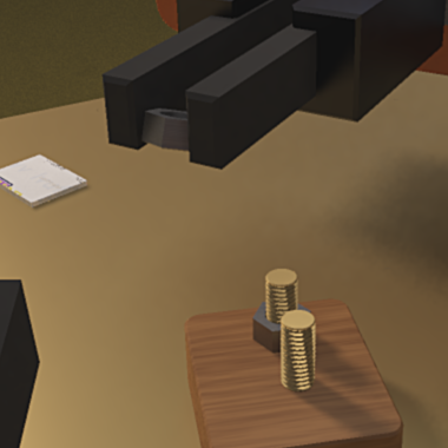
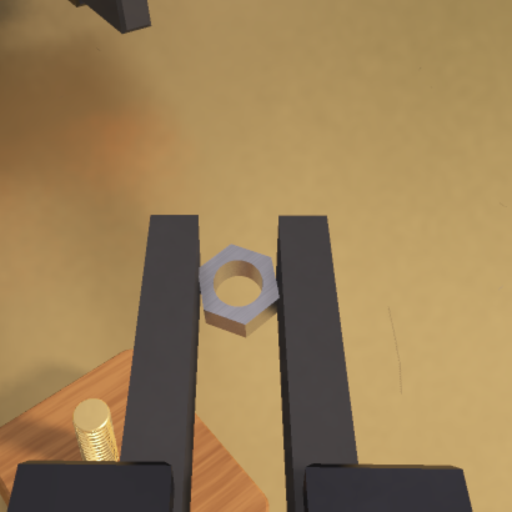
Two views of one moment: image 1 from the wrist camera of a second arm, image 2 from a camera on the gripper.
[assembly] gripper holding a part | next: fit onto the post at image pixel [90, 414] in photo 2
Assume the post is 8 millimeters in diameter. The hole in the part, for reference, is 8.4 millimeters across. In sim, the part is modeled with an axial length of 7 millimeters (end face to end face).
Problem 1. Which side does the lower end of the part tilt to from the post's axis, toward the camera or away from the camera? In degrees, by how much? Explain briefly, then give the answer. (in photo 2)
If it were straight, the part would be seen about 40° from end-on
It's seen about 22° from end-on
Its rear end leans 40 - 22 = 18° toward the camera, so its lower end points away from the camera
Answer: Away, 18°

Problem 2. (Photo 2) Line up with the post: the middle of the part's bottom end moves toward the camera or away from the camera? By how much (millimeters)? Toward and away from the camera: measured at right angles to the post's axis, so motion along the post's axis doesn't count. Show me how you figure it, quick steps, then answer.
Photo 2: lower end at (238, 298), post at (90, 414)
Photo 1: lower end at (174, 145), post at (298, 319)
Let g be the gap along the axis, d the offset away from photo 2's camera, and s the offset to the right in photo 2
s ≈ 30.3 mm
In photo 2 it looks 11.9 mm out along the axis: 0.54 g + 0.83 d - 0.14 s = 11.9
In photo 1 it looks 38.1 mm out along the axis: 0.82 g - 0.55 d + 0.16 s = 38.1
Solving: g = 37.3 mm, d = -4.8 mm
Answer: Away, 4.8 mm

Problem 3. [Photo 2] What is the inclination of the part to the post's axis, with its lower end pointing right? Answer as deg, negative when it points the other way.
4
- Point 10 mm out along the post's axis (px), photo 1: (298, 281)
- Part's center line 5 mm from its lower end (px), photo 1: (177, 123)
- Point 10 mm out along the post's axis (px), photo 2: (84, 386)
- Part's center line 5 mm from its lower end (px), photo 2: (238, 287)
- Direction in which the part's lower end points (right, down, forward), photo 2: [0.05, 0.53, 0.84]
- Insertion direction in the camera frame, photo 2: [0.02, 0.77, 0.64]
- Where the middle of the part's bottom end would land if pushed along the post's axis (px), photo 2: (238, 414)
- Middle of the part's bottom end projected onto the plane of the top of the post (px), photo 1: (183, 285)

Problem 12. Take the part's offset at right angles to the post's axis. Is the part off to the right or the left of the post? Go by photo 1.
It's off to the left.

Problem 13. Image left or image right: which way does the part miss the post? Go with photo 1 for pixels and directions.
Image left

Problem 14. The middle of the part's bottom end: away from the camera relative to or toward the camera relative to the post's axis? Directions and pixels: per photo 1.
Away

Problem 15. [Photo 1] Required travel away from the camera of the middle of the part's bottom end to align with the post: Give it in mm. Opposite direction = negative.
-15.4

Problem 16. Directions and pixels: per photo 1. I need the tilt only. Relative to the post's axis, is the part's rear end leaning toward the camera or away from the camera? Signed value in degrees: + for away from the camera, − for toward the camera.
15

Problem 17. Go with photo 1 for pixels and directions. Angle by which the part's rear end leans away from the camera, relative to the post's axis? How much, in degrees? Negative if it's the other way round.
15
